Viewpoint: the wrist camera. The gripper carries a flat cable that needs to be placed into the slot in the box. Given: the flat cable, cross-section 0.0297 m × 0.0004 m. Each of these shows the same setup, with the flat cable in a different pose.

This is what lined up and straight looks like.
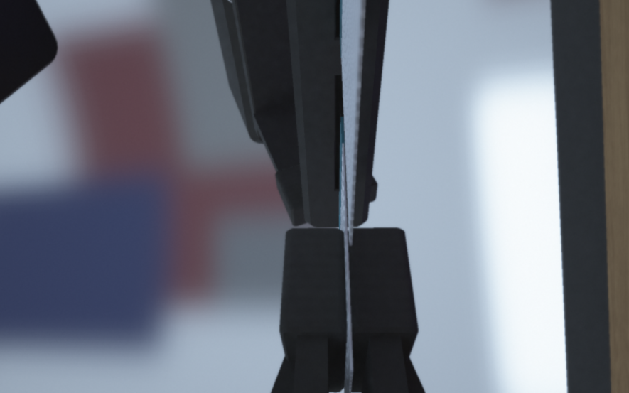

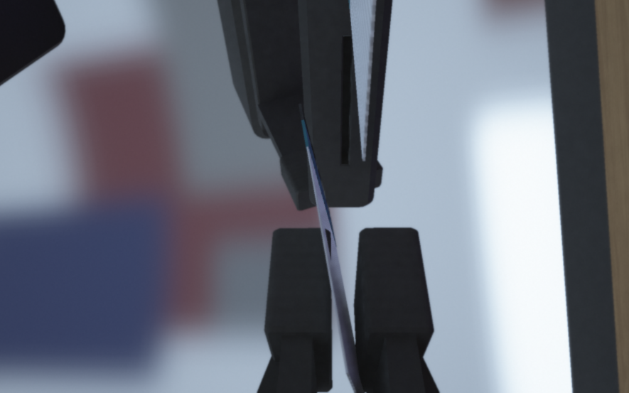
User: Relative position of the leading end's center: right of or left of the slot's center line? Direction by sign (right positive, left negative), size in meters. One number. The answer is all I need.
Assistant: -0.0061
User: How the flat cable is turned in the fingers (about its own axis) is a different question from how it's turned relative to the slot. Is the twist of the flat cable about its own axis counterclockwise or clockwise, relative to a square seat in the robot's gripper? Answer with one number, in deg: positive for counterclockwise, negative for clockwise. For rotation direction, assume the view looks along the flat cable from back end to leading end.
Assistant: 8
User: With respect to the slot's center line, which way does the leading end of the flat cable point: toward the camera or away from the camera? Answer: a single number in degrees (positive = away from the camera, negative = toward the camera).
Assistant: -3
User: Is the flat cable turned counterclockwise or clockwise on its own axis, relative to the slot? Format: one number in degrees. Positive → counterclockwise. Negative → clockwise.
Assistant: 9
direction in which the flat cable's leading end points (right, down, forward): [-0.13, -0.75, 0.65]
